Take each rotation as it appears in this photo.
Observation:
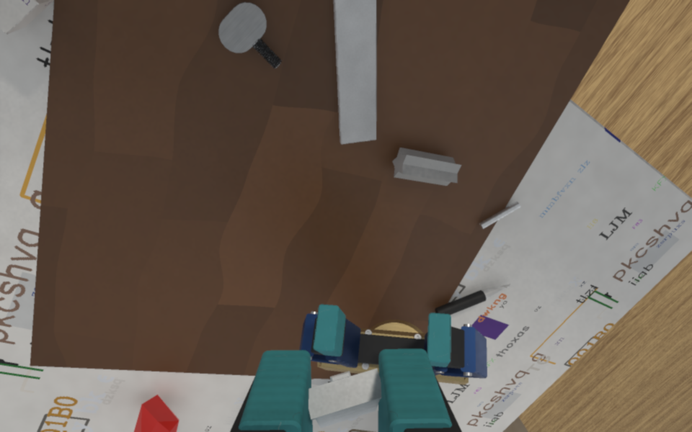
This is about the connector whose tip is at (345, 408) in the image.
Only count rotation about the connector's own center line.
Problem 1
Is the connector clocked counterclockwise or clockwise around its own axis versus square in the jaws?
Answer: counterclockwise
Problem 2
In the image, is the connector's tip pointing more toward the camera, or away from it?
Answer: away
